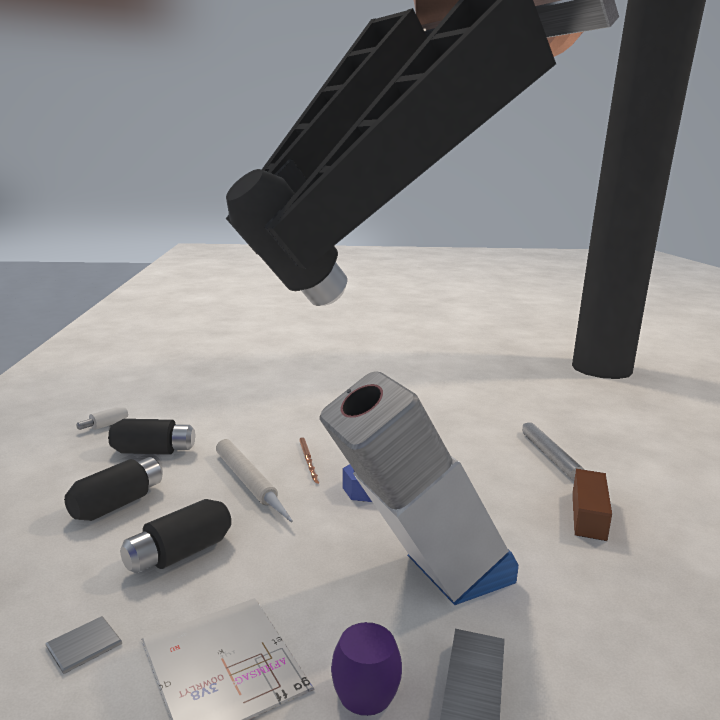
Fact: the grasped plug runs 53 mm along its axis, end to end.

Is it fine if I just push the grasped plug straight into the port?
Not yet. Tilt the grasped plug's back end 8° right and 7° to the far side, pivoting on its tip. Shift the grasped plug 11.8 mm left and 4.3 mm to the near side. Then slide it straight in.
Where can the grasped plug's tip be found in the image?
(332, 293)
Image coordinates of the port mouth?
(361, 400)
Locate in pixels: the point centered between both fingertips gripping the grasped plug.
(264, 242)
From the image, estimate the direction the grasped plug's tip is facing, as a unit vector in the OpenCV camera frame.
[0.52, 0.61, 0.60]
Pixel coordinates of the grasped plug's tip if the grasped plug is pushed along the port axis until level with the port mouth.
(383, 380)
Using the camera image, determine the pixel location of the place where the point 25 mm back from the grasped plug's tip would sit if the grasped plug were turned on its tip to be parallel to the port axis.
(299, 238)
